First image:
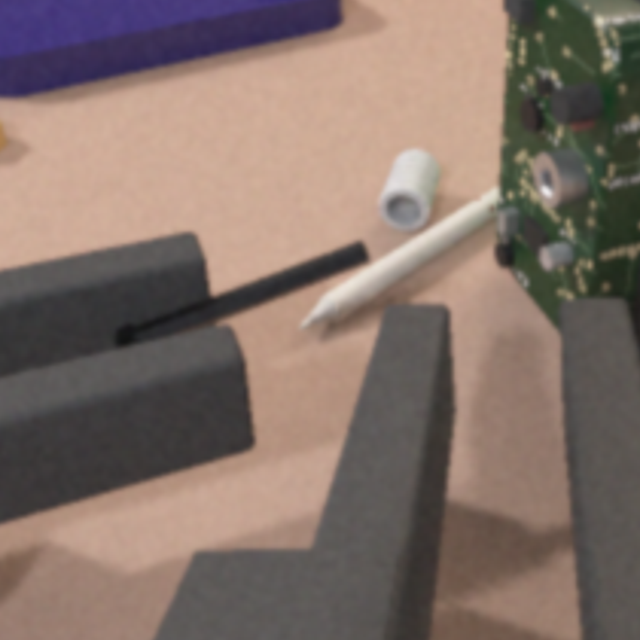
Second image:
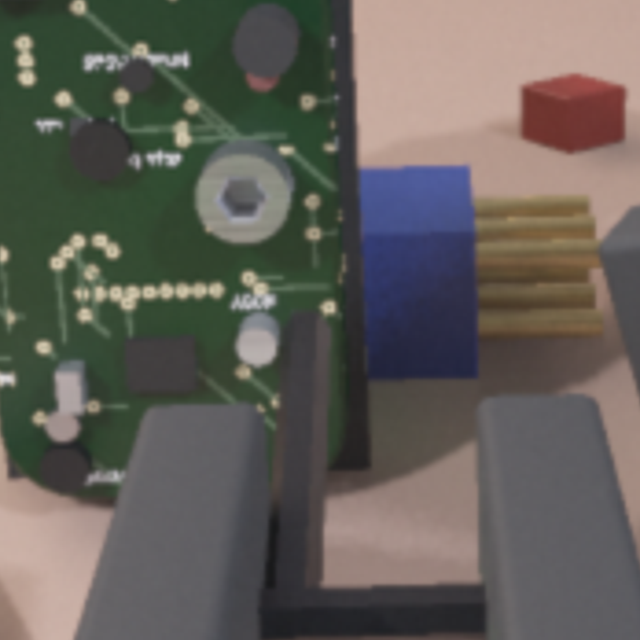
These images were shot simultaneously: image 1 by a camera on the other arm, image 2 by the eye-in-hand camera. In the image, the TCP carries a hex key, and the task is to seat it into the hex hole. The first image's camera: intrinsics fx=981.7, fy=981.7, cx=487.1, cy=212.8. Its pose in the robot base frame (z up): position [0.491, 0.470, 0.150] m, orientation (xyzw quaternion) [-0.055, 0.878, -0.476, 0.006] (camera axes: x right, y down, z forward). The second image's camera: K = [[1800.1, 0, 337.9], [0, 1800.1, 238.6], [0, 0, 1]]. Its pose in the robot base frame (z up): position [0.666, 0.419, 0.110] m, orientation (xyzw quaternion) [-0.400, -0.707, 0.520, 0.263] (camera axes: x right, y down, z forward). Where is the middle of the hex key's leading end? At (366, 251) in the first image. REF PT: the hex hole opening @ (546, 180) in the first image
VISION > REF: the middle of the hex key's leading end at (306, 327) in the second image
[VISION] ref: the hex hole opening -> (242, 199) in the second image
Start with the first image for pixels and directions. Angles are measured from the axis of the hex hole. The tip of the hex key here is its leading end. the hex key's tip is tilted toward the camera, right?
yes
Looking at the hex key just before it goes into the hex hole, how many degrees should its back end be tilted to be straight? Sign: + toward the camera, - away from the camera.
+5°
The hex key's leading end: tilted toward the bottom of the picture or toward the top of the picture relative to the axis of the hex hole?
Up
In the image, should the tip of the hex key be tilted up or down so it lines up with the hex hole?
down
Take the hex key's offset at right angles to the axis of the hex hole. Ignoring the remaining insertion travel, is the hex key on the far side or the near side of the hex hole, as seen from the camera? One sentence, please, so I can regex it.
It is on the near side.
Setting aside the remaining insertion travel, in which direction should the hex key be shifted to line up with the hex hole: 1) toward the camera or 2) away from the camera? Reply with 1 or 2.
2
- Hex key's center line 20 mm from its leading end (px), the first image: (265, 290)
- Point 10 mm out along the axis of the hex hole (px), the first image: (504, 189)
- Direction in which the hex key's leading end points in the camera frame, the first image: [0.89, -0.35, 0.28]
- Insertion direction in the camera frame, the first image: [0.90, -0.20, 0.38]
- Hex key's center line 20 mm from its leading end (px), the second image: (300, 439)
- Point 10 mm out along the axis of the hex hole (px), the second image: (235, 224)
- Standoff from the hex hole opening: 44 mm
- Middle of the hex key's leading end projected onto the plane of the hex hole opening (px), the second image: (322, 197)
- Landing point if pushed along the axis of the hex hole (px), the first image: (569, 204)
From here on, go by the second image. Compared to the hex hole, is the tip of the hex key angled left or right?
Left.
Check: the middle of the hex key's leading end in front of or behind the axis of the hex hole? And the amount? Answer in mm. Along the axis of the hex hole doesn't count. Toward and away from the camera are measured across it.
In front, 2 mm
